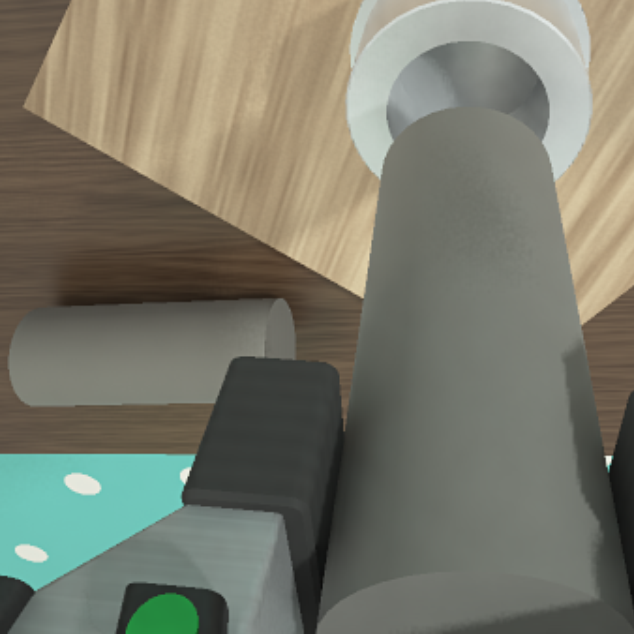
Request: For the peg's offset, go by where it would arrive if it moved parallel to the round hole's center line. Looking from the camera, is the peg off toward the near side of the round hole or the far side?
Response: Far side
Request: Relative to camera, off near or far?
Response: Far
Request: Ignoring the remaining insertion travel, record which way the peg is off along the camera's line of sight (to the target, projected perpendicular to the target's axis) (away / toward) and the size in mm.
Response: Away, 4.8 mm
